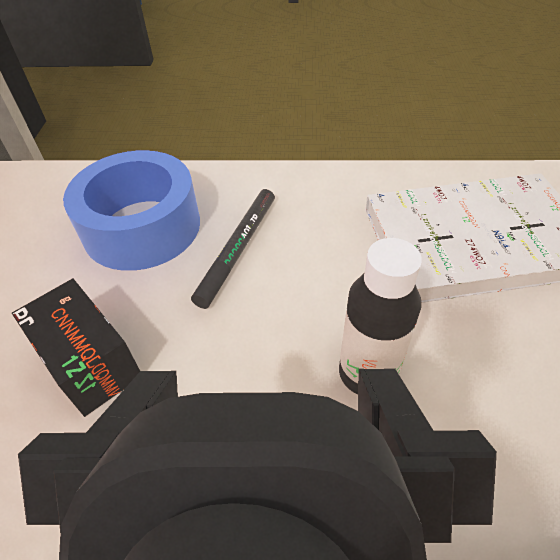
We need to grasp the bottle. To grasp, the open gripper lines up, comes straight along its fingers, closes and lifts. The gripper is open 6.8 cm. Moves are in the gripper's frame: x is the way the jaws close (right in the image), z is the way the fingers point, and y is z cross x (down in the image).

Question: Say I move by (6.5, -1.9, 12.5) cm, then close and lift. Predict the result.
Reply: It's held firmly, and lifts cleanly.

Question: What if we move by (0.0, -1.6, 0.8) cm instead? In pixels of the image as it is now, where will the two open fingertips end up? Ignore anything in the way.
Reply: (180, 343) and (355, 341)
